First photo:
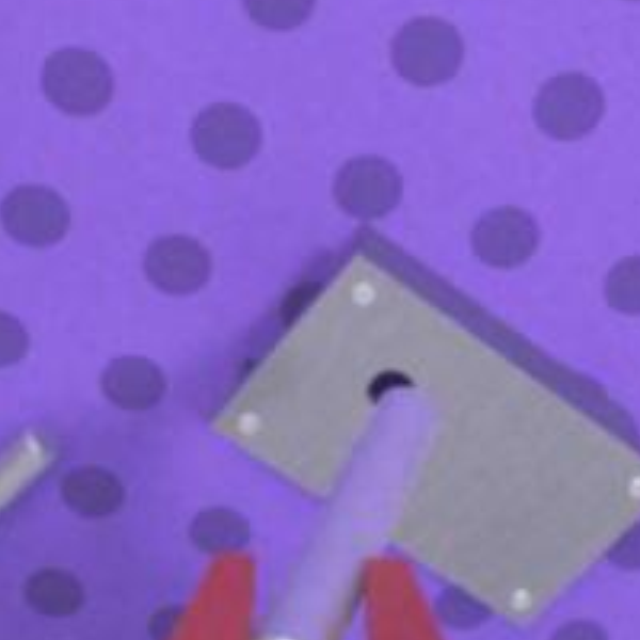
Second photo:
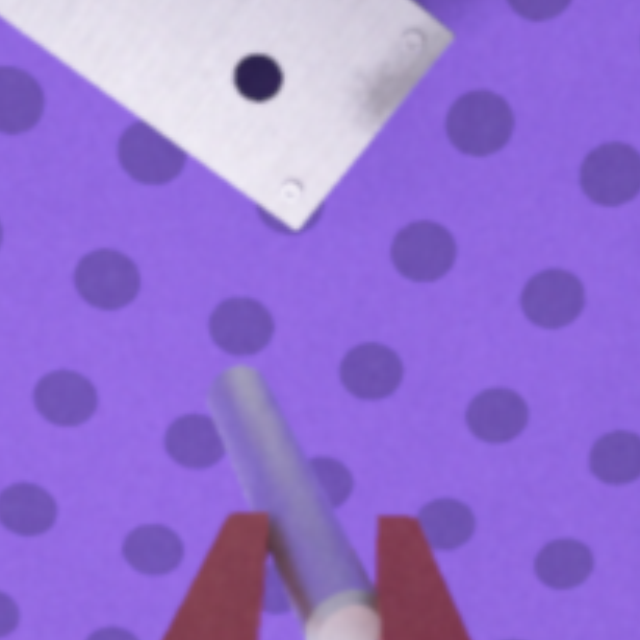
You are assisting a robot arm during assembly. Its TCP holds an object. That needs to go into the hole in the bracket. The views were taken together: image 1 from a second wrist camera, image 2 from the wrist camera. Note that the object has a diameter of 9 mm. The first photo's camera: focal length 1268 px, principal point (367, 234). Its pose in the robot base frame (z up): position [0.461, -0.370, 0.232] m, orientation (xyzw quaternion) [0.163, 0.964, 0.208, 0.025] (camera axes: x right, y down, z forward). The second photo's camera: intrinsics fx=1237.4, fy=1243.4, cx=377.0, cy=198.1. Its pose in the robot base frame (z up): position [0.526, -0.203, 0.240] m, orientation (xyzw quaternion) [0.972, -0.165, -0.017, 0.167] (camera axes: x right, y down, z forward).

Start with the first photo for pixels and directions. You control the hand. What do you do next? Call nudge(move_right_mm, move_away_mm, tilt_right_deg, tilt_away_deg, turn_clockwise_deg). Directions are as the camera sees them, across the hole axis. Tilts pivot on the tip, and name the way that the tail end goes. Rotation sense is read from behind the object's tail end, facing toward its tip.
nudge(-2.7, 31.5, 17, 2, 0)
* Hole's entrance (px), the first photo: (391, 391)
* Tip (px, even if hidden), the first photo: (409, 411)
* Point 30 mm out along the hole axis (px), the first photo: (397, 483)
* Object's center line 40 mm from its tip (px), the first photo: (320, 592)
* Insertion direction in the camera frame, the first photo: [-0.02, -0.41, 0.91]
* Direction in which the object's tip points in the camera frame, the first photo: [0.28, -0.38, 0.88]
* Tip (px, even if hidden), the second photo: (236, 390)
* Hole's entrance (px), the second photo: (258, 78)
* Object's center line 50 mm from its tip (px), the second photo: (337, 607)
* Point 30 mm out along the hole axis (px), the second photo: (245, 124)
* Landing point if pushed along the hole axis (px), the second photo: (262, 243)
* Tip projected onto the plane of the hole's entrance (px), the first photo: (393, 240)
